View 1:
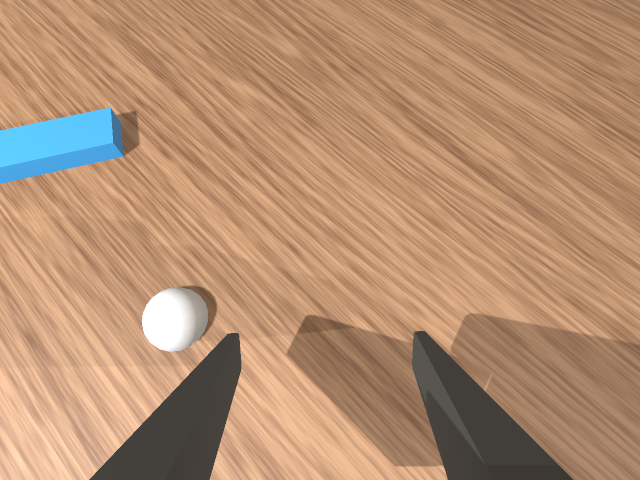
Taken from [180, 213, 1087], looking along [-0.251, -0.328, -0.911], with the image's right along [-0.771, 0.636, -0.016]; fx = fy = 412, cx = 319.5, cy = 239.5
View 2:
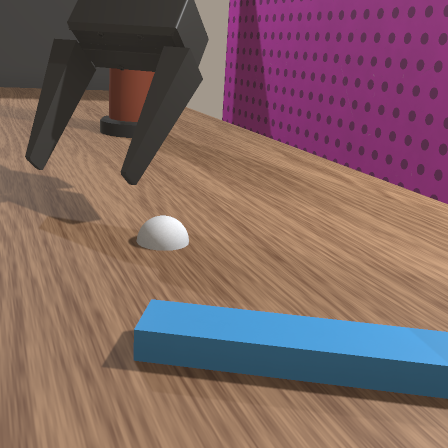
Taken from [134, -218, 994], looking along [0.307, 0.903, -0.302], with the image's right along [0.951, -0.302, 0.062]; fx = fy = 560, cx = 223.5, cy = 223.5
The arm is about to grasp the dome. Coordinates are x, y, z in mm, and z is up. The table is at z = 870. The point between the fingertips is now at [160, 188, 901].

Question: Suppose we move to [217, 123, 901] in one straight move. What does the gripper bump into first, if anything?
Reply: Nothing

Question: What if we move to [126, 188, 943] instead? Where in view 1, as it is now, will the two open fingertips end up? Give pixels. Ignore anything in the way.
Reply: [294, 270] and [500, 268]

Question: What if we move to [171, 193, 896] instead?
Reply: [228, 376] and [400, 374]

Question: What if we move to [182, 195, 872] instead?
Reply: [221, 400] and [377, 398]
